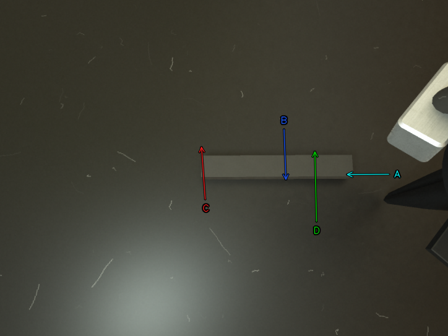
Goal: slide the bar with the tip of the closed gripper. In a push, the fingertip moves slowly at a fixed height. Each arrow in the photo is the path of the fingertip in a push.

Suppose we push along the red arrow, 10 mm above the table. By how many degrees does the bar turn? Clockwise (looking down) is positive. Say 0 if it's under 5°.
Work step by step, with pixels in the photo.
The push goes from (205, 199) to (201, 147).
In the photo, it goes mostly up.
The center of mass is at (275, 167).
The push's line passes left of the center of mass.
Pushing up, left of the center of mass, turns it clockwise.
Answer: 20
